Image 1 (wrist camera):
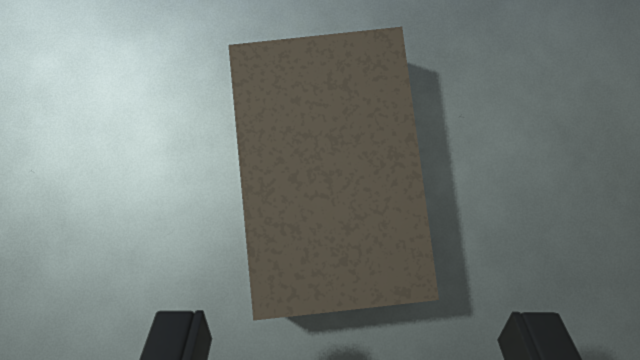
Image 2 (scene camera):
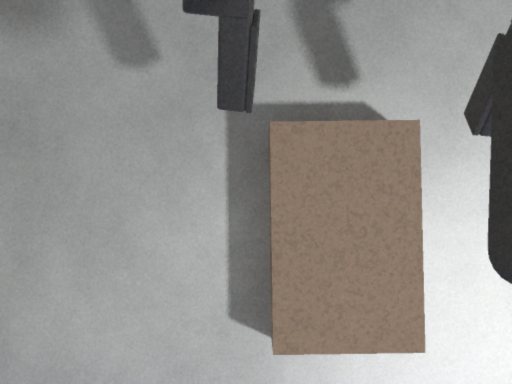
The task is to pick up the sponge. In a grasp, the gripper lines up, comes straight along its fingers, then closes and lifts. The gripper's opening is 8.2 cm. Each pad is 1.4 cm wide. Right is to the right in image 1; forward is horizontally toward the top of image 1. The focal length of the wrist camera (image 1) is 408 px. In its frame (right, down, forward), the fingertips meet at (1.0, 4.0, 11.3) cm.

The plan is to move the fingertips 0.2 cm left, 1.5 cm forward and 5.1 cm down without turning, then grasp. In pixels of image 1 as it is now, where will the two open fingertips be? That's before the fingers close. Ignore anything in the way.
(238, 254) and (439, 255)

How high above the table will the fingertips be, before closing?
1.4 cm

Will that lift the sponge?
Yes.

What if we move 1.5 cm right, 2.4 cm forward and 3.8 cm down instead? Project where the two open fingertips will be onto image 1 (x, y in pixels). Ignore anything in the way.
(278, 233) and (496, 234)

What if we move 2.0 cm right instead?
(279, 323) and (574, 325)

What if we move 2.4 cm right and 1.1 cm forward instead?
(293, 284) and (586, 285)
